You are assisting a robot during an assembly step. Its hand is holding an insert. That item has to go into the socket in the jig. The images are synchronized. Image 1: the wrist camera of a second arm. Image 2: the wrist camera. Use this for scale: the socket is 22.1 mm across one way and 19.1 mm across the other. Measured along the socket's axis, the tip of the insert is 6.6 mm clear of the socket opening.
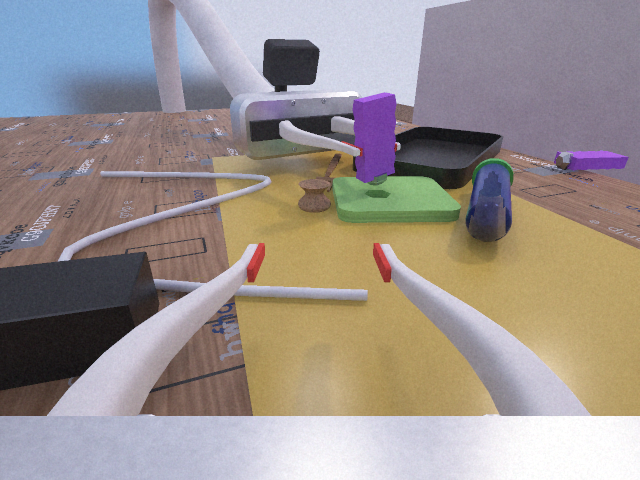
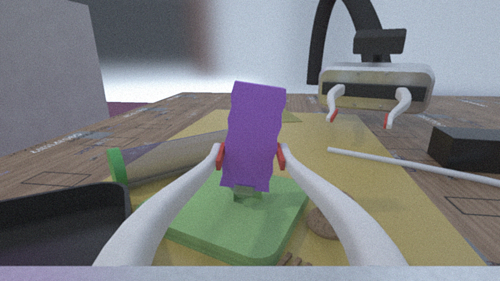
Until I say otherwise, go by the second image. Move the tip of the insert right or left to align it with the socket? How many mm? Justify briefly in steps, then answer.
Lower end at (242, 194), socket at (248, 196)
Gap along the axis ≈ 6.6 mm
Pushed straight in, it lands at (243, 203)
Its miss has a component of 5.2 px left
Scale that way ≈ 1.56 px/mm
Offset = 5.2 / 1.56 = 3.3 mm
Answer: 3.3 mm right

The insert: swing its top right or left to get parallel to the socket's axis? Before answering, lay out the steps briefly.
Lower end at (242, 194)
50 mm back along its center line: (255, 114)
If it were straight, that would be at (241, 114)
The difference has a component of 13.8 px right
At about 1.79 px/mm, that's 13.8 / 1.79 = 7.7 mm
Its top leans asin(7.7 / 50) = 9° that way, so its lower end points left
Answer: left

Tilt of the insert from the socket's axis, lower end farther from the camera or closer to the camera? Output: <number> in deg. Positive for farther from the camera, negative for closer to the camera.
-3

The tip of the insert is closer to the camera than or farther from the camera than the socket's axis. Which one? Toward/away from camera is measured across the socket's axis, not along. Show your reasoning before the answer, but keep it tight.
The second image: lower end at (242, 194), socket at (248, 196)
The first image: lower end at (375, 182), socket at (377, 193)
Let g be the gap along the axis, d the offset away from the second image's camera, and s the offset to the right in the second image
s ≈ -3.3 mm
In the second image it looks 1.5 mm out along the axis: 0.85 g + 0.52 d + 0.01 s = 1.5
In the first image it looks 8.9 mm out along the axis: 0.94 g - 0.25 d - 0.21 s = 8.9
Solving: g = 6.6 mm, d = -7.9 mm
Answer: closer
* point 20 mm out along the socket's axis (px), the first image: (379, 169)
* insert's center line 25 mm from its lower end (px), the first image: (375, 153)
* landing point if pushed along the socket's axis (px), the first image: (375, 190)

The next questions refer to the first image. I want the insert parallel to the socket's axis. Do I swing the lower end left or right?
left

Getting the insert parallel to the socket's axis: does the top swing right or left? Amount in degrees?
5 degrees right

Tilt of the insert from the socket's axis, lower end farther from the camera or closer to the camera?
farther
